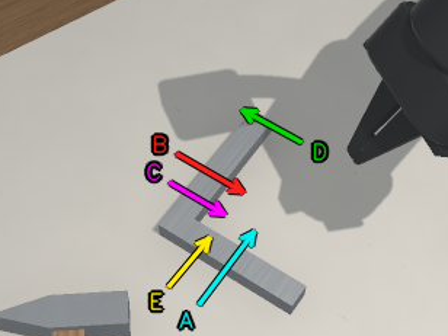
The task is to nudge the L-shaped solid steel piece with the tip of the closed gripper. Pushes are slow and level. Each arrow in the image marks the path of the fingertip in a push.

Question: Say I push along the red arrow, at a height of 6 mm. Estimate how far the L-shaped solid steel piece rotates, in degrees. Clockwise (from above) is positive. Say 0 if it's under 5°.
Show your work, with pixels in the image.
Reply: The push goes from (177, 154) to (242, 191).
In the image, it goes mostly right.
The center of mass is at (227, 213).
The push's line passes above the center of mass.
Pushing right, above the center of mass, turns it clockwise.
Answer: 24
